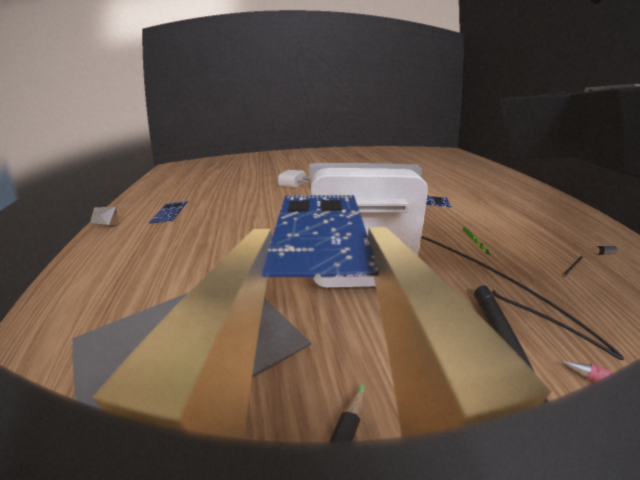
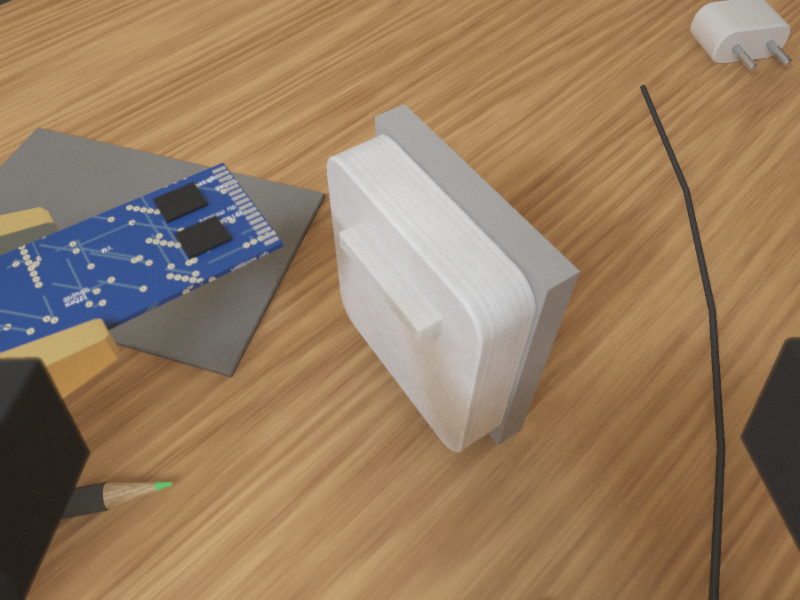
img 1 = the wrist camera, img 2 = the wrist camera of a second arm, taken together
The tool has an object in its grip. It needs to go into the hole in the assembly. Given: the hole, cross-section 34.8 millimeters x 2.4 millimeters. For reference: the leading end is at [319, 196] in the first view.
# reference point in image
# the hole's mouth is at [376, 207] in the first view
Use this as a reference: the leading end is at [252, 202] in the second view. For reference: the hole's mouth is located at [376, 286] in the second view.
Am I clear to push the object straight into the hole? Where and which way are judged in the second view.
Not yet. Shift the object 33 mm down in the image and 10 mm closer to the camera. Then push it straight in.
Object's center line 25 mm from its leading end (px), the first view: [319, 216]
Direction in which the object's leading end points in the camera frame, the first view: [-0.01, -0.47, 0.88]
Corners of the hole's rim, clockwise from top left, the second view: [342, 240], [415, 330], [414, 335], [342, 246]
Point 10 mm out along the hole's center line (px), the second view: [343, 303]
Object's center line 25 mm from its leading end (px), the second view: [160, 243]
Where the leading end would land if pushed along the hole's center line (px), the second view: [310, 176]
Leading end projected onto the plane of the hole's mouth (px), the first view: [319, 186]

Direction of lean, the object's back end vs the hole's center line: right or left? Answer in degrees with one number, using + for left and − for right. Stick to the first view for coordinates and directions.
0
